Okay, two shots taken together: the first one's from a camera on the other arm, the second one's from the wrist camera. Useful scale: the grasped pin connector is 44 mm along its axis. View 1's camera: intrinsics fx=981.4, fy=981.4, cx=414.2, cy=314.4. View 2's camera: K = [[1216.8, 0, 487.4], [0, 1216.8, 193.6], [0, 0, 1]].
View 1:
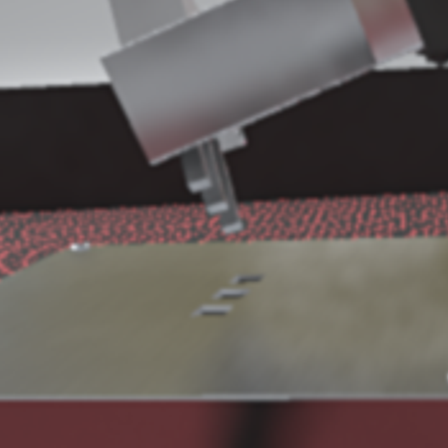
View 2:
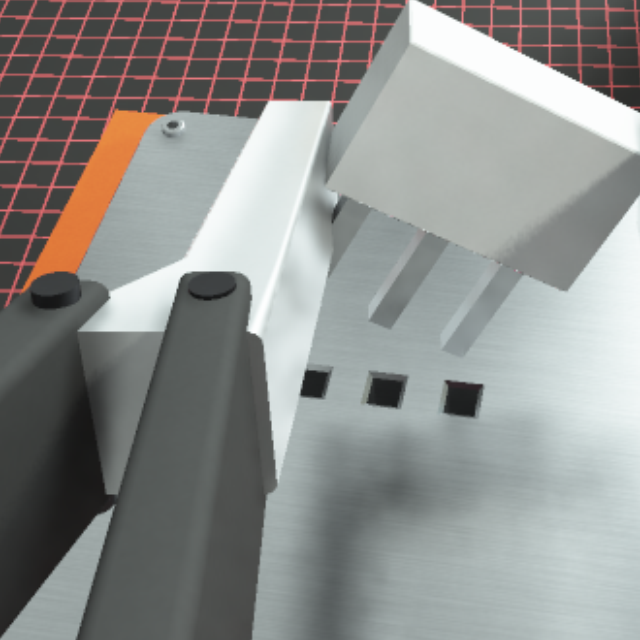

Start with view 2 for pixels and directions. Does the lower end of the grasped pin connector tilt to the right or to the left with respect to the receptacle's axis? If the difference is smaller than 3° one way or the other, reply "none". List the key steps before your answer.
Lower end at (379,317)
30 mm back along its center line: (482,162)
If it were straight, that would be at (364,173)
The difference has a component of 121.7 px to the right
At about 7.64 px/mm, that's 121.7 / 7.64 = 15.9 mm
Its back end leans asin(15.9 / 30) = 32° that way, so its lower end points to the left
So: Left
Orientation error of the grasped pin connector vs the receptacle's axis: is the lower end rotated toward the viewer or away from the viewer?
Toward
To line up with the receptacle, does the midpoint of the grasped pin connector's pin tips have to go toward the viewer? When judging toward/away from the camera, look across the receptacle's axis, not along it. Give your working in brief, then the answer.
View 2: lower end at (379,317), receptacle at (384,389)
View 1: lower end at (217,208), receptacle at (231,293)
Let g be the gap along the axis, d the offset away from view 2's camera, and s the offset to the right in view 2
s ≈ 0.4 mm
In view 2 it looks 10.4 mm out along the axis: 0.57 g + 0.83 d = 10.4
In view 1 it looks 16.6 mm out along the axis: 0.97 g + 0.01 d + 0.24 s = 16.6
Solving: g = 17.0 mm, d = 0.9 mm
So: Yes
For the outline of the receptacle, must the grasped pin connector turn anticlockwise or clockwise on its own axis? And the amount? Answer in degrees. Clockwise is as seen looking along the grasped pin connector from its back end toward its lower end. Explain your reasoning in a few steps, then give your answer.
Across its lower end, its midline runs from (292,282) to (461,350)
Matched to the receptacle, that would run from (294,274) to (461,358)
So it's rolled about 8° anticlockwise
So: 8° clockwise
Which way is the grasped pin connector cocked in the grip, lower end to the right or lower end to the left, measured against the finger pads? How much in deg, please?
30° left
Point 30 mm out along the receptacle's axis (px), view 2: (371,265)
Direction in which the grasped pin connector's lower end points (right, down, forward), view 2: [-0.50, 0.74, 0.45]
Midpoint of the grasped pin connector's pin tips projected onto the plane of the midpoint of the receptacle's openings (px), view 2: (386,384)
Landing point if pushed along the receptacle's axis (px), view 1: (226,293)
